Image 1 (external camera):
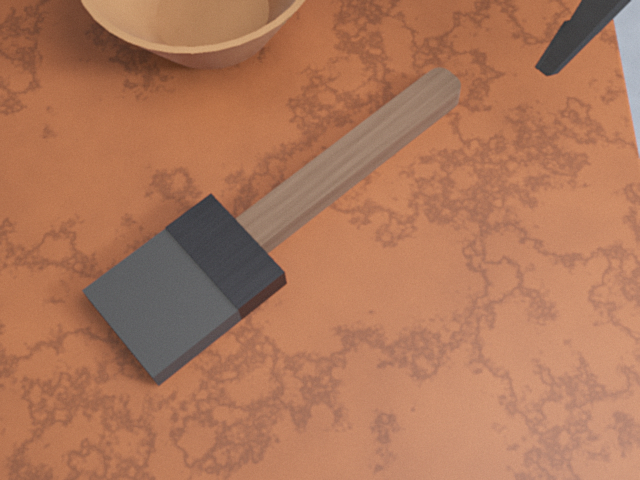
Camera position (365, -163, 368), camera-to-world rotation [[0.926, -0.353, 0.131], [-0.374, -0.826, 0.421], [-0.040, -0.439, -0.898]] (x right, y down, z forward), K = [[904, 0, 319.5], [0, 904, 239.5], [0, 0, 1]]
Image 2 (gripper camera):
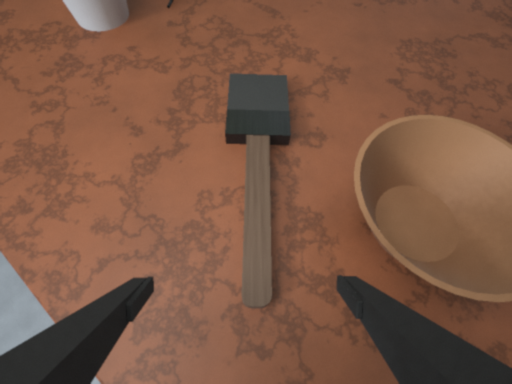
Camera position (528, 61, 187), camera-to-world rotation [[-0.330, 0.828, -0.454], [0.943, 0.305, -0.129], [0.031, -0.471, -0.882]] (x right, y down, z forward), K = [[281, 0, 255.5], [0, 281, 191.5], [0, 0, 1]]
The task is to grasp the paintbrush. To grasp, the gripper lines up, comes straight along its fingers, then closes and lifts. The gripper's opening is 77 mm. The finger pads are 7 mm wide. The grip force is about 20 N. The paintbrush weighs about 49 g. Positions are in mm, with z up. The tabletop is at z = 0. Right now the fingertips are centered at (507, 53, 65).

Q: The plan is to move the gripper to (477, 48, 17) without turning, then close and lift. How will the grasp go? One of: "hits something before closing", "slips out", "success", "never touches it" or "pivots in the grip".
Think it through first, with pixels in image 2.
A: Open fingertips: (193, 246) and (316, 246)
Their height above the table: 17 mm
Way in: clear.
Between the pads: nothing. They close 4 mm short of it.
Answer: never touches it
